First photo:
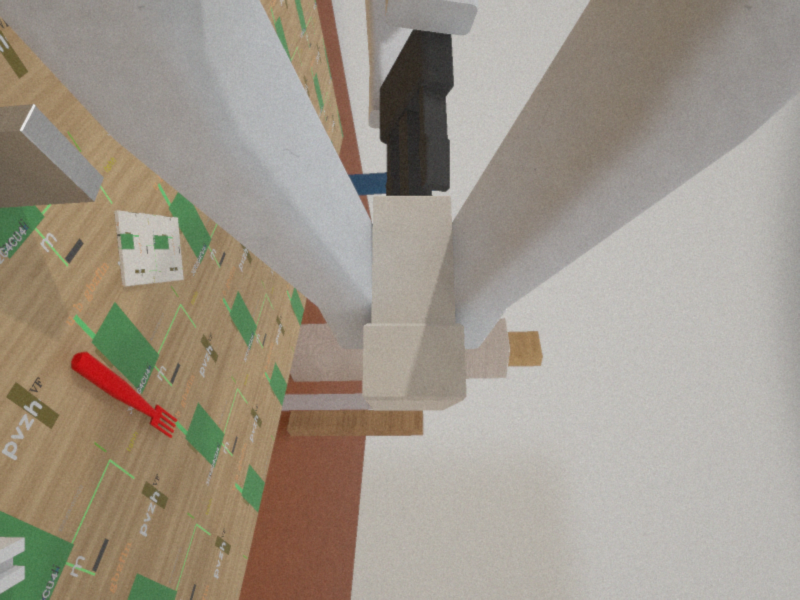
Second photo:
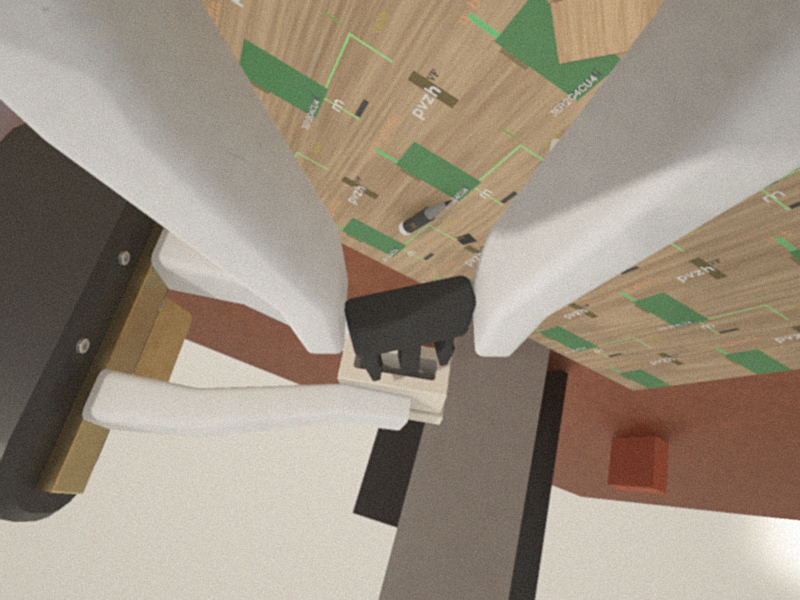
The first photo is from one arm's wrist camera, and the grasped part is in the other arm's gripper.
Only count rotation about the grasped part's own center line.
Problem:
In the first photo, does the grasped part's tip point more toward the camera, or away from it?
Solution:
toward
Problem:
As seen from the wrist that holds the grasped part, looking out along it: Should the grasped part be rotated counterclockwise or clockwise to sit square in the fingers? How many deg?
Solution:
clockwise, 14°
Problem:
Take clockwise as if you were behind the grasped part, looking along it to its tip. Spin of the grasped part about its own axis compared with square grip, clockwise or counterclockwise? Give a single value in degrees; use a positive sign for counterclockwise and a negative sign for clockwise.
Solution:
14
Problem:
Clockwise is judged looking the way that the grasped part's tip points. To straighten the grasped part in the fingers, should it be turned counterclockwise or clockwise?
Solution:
clockwise
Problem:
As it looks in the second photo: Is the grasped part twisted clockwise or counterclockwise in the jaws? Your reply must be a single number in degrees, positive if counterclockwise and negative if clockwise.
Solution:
14
